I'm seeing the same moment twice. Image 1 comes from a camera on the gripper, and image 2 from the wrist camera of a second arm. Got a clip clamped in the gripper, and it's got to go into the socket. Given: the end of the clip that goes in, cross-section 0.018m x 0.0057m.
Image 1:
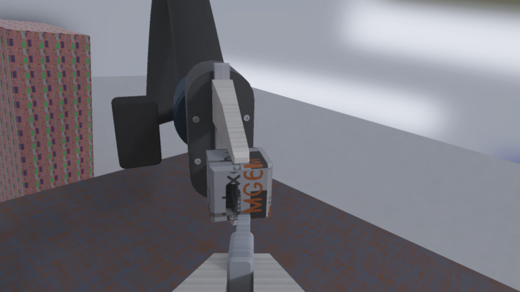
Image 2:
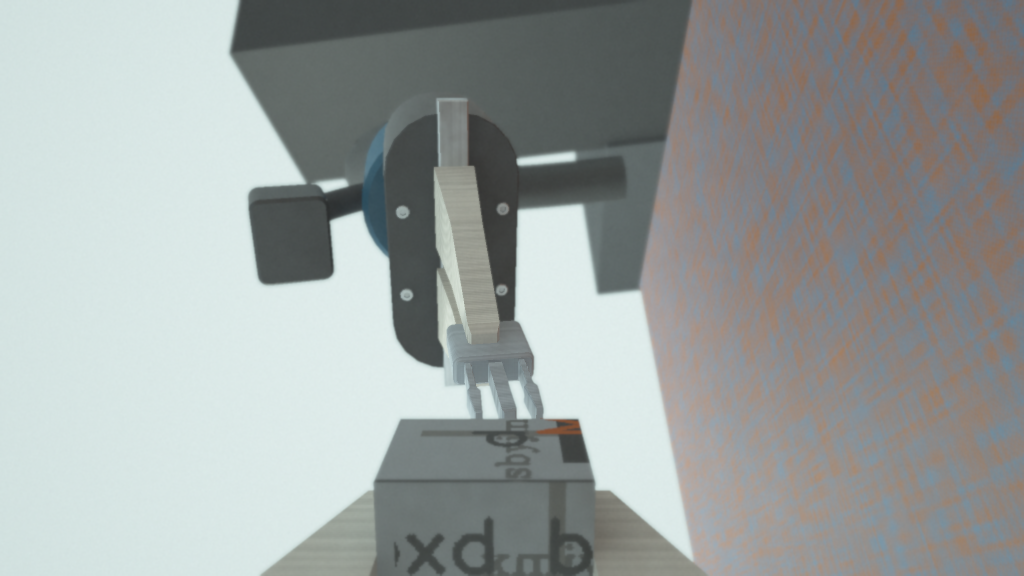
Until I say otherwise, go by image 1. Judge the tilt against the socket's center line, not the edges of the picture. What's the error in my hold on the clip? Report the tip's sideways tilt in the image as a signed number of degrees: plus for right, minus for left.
9°
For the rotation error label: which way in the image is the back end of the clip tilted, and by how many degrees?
Left, 9°
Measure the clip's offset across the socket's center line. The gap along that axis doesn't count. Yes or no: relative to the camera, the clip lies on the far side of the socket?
Yes
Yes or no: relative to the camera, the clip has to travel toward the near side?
Yes
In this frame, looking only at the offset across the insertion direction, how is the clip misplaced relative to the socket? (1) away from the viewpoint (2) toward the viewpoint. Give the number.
1
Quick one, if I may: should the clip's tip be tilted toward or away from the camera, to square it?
Toward
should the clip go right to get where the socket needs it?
no
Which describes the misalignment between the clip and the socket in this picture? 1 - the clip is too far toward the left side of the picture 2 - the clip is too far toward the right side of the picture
2
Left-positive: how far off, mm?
-1.0 mm
